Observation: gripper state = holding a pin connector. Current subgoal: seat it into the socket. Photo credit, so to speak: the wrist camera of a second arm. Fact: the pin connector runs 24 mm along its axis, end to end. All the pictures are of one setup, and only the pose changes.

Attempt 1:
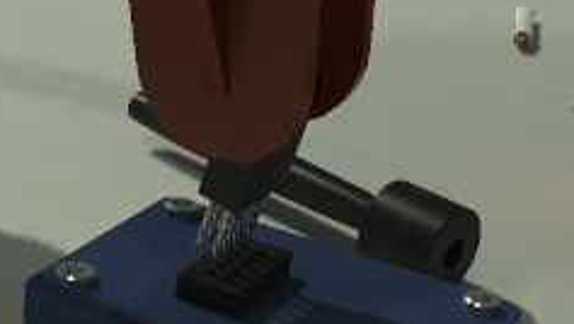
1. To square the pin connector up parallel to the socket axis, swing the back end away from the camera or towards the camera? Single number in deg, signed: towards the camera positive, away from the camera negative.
-5.4
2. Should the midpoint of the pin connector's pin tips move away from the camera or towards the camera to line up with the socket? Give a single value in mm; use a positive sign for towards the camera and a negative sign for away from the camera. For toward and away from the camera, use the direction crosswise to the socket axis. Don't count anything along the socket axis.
+1
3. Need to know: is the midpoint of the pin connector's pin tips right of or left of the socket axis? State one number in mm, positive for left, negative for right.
+2

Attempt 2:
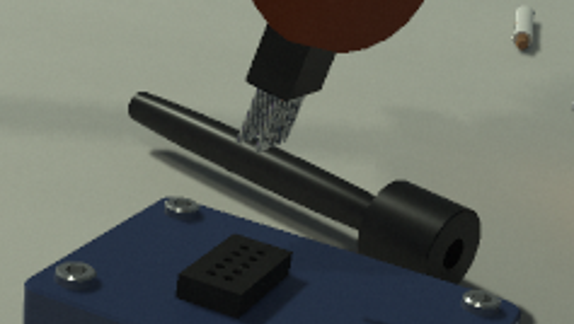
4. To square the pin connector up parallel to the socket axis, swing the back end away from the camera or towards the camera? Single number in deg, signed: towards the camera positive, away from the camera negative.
+3.9
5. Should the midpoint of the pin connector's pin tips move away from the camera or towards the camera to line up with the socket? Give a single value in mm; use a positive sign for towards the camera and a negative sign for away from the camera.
+2
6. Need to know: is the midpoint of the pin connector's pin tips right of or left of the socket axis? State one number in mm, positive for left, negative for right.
-1

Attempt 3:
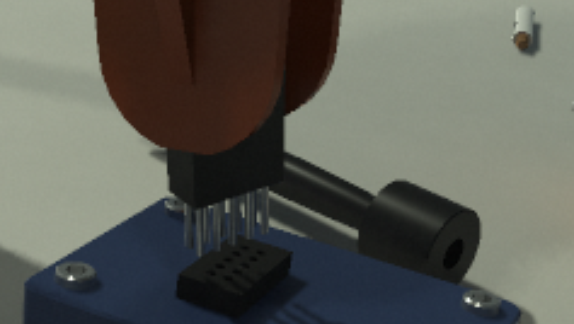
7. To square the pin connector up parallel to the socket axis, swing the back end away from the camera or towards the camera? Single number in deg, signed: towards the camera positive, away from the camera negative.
-5.9
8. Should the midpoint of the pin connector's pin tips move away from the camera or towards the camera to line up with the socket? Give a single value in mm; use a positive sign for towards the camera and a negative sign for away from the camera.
-2
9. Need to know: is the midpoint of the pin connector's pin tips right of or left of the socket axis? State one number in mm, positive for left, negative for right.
+2

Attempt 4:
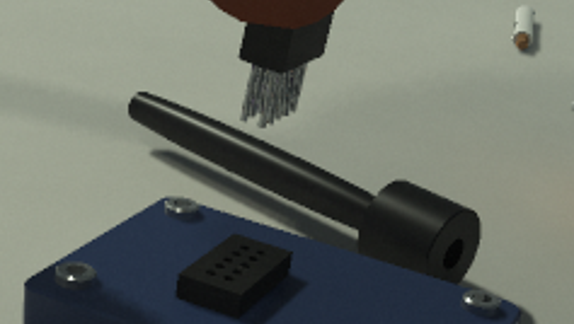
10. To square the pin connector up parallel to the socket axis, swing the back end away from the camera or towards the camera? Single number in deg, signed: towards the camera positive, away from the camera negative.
+0.3
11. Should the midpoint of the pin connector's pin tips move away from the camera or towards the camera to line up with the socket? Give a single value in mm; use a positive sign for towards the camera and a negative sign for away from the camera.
+2
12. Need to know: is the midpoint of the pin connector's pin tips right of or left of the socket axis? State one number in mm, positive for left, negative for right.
-1

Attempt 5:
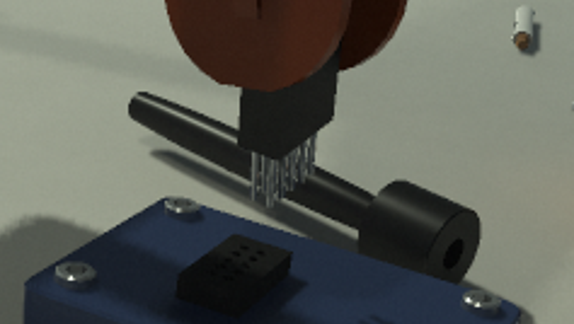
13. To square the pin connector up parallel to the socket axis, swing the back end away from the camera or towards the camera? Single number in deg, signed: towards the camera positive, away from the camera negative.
-9.3
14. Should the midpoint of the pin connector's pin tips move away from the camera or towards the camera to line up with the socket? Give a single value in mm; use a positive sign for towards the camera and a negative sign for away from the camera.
+1
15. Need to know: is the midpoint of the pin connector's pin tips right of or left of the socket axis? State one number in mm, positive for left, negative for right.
-4

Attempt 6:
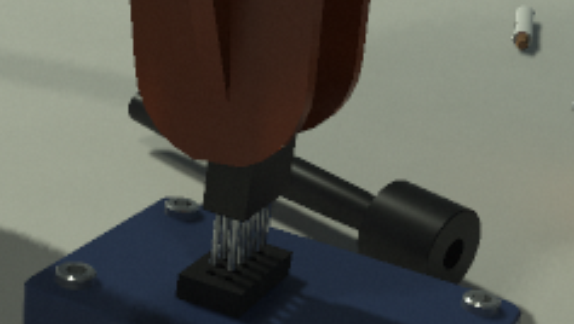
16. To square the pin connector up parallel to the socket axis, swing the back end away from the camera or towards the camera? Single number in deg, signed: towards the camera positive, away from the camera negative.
0.0
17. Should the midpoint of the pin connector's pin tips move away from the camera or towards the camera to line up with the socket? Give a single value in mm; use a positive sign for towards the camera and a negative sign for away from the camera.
0
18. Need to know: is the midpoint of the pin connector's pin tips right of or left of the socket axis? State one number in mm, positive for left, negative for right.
0

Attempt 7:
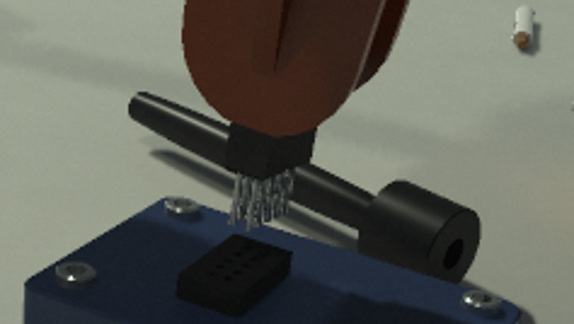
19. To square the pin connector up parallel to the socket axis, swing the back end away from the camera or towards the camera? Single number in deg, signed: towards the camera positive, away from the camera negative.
+3.5
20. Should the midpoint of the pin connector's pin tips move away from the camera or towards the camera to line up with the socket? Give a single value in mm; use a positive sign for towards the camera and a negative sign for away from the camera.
+5
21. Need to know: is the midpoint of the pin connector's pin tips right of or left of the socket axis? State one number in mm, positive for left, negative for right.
-2

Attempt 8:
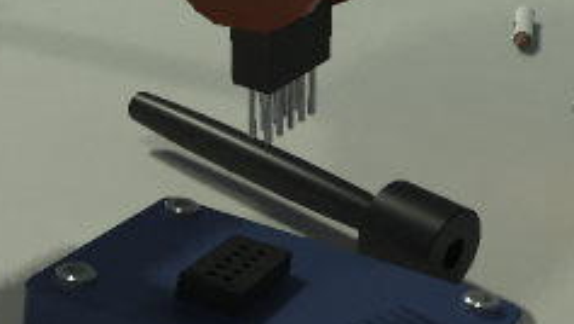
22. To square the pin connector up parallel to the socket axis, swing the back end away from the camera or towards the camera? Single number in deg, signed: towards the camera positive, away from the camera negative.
-8.5
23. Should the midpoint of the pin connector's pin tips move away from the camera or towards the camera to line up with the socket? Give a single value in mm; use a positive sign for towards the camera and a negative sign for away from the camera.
+8
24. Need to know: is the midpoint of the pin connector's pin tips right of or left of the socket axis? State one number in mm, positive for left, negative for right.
-3
